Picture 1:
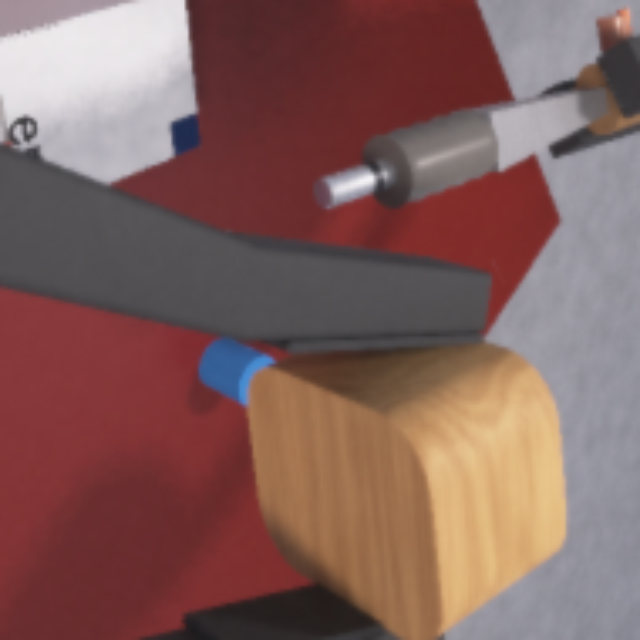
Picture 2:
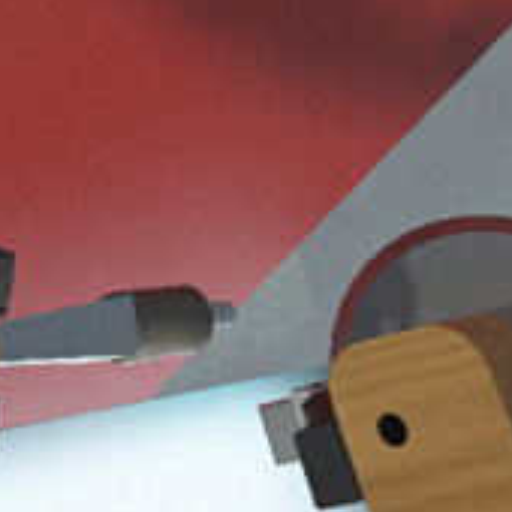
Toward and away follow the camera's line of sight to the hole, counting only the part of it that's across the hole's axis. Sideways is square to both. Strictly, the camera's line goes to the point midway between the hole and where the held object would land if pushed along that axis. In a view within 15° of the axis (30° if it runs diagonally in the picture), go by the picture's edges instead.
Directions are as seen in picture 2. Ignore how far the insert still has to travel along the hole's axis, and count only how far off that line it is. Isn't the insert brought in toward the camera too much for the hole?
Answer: No

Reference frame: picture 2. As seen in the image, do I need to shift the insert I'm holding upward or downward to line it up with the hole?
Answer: downward

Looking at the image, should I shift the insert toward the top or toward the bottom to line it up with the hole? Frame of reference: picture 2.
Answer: Shift it toward the bottom of the image.

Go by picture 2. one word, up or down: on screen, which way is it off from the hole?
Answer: up
